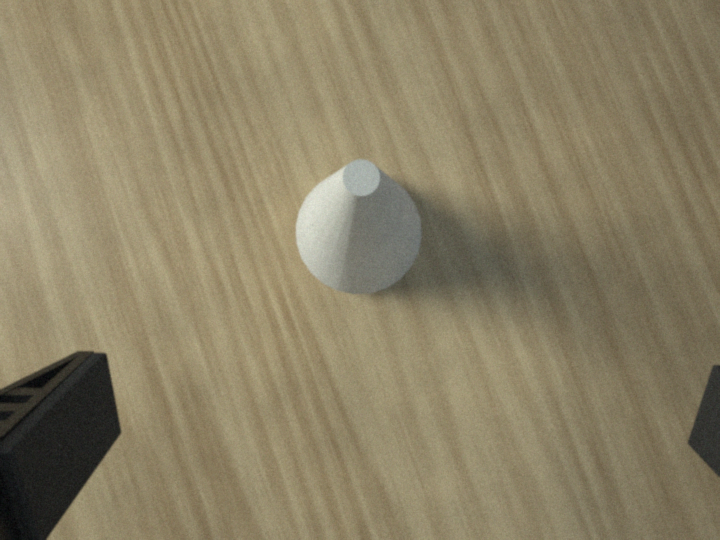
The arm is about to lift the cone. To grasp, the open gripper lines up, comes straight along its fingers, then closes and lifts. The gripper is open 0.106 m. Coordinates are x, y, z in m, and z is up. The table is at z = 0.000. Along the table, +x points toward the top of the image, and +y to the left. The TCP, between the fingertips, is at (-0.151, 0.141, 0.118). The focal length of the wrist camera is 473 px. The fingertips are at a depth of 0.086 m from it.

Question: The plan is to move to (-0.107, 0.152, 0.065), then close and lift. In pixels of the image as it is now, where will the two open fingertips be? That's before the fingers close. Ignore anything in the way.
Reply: (173, 213) and (526, 221)

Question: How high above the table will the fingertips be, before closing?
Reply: 0.065 m

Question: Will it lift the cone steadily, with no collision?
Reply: Yes.
